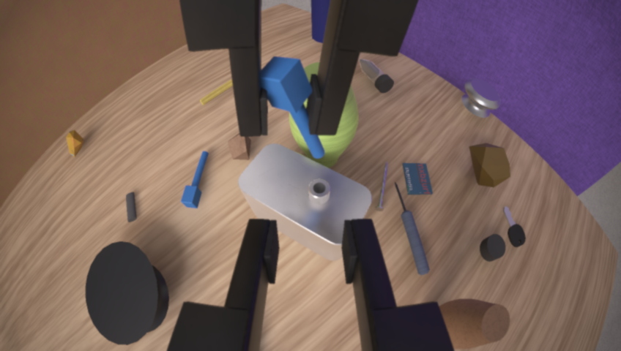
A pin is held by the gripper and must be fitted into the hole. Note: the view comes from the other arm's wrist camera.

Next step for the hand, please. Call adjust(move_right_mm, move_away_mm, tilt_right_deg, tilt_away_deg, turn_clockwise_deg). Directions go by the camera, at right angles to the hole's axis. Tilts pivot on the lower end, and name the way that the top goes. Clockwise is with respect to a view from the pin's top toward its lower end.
adjust(0.6, -5.6, 15, 3, 0)

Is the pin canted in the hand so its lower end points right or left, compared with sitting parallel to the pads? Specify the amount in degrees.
Right, 23.1°
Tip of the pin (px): (318, 152)
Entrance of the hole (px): (319, 187)
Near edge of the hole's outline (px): (319, 193)
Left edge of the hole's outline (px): (313, 187)
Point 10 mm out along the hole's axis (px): (319, 179)
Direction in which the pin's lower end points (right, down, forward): [0.28, 0.45, 0.85]
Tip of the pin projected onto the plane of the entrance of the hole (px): (318, 179)
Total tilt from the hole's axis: 15.0°
